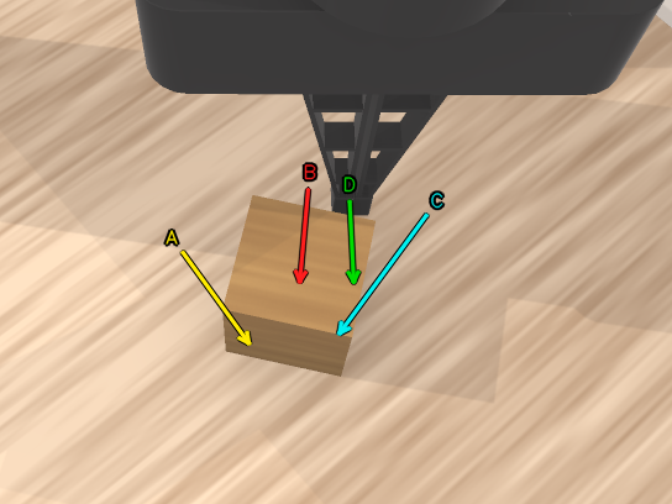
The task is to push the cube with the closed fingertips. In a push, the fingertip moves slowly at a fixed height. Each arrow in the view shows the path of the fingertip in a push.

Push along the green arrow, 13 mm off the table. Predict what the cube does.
It slides, and turns clockwise by about 20° (seen from above).
